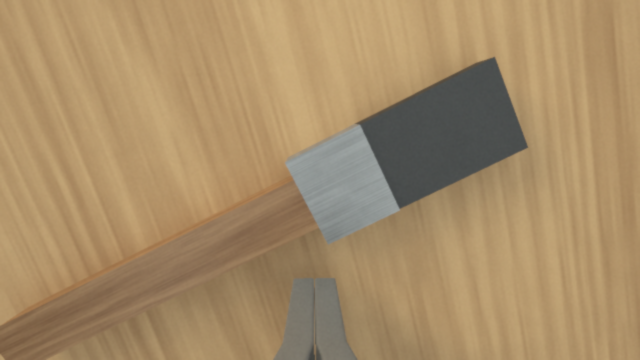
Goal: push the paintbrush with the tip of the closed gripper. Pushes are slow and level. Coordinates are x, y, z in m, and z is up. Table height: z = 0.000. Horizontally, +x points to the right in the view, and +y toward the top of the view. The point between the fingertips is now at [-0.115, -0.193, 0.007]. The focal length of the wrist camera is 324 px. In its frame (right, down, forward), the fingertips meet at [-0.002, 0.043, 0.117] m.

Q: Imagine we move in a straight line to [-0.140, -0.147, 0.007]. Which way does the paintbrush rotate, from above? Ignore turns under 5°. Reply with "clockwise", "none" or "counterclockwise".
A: clockwise
